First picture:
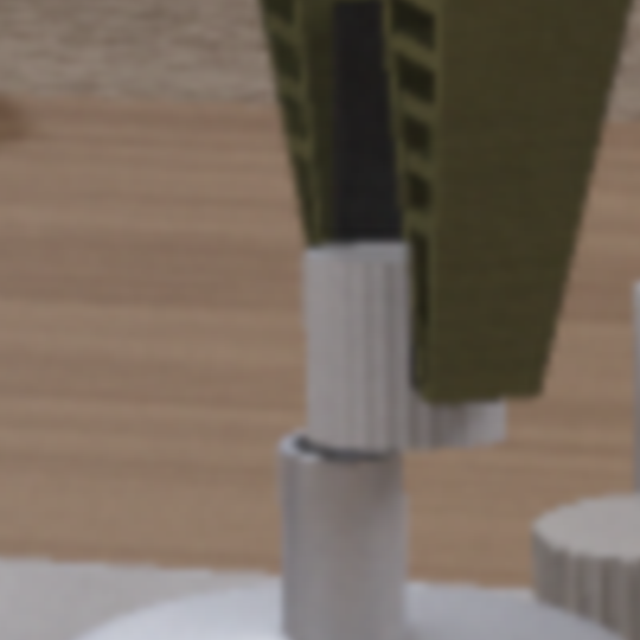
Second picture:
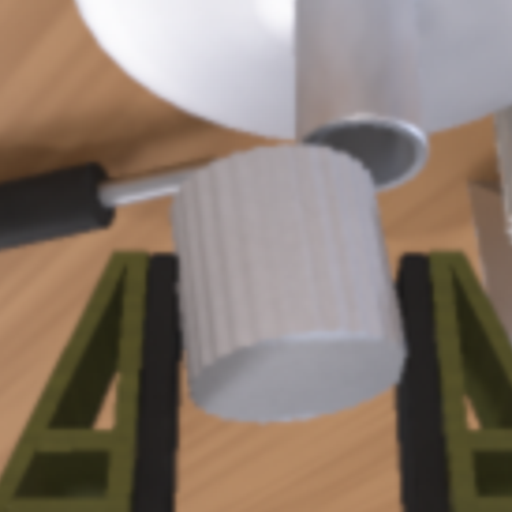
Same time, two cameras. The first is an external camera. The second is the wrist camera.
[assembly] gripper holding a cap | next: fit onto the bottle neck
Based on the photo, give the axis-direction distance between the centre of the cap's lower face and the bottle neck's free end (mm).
2.1 mm

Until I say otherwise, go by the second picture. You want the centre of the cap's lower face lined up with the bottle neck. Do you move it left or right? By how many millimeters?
Right, 7.6 mm

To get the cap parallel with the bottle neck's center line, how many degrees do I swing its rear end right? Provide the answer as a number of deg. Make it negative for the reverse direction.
-7

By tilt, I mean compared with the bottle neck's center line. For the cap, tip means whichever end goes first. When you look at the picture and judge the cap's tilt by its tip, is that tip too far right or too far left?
The tip is too far left.

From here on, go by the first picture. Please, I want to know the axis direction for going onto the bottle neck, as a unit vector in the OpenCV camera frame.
[0.02, 1.00, 0.06]

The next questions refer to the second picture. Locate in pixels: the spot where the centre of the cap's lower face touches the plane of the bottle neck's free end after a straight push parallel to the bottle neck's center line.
x=271, y=180

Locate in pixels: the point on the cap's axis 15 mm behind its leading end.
x=297, y=368

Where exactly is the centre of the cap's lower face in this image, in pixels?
x=271, y=201

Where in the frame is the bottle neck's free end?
x=362, y=157

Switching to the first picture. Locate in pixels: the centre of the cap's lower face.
x=405, y=437

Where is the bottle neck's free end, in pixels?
x=341, y=443

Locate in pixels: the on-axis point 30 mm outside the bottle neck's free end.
x=334, y=106

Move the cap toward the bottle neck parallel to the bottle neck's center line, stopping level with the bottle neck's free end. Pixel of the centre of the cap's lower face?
x=406, y=461

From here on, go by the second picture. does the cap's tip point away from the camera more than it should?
no

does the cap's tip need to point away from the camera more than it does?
yes

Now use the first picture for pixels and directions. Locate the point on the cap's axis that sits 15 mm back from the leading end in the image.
x=402, y=263

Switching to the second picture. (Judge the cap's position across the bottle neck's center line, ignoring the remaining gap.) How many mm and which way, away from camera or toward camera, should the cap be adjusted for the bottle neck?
2.9 mm toward the camera.

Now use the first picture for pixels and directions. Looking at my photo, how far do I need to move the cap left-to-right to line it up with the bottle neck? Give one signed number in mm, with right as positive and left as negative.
-5.6 mm
